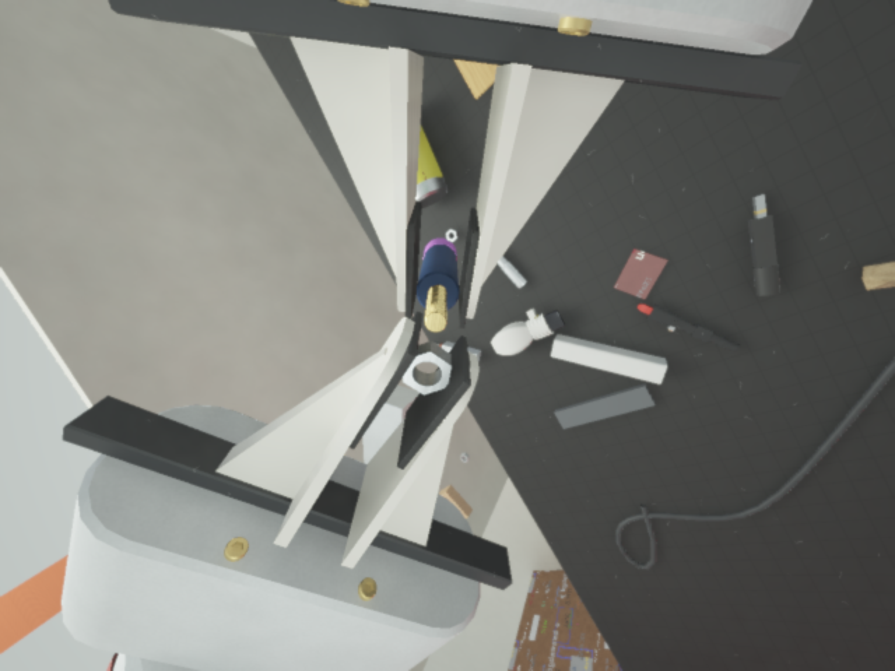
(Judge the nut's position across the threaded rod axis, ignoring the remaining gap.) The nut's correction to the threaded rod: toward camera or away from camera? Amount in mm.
Toward camera, 2.1 mm.
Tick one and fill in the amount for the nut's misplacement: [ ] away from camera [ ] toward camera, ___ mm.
Away from camera, 2.1 mm
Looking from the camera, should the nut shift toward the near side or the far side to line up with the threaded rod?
Near side
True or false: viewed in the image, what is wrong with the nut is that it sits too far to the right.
False
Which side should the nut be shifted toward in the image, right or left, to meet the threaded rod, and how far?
Right, 1.0 mm
